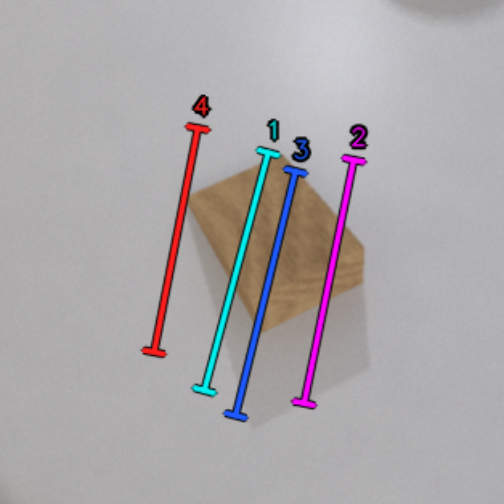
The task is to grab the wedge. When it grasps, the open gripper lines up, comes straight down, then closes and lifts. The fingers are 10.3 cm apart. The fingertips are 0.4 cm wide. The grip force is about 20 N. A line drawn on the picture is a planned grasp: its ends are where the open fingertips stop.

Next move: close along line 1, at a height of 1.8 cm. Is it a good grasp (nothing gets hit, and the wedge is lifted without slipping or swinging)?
No
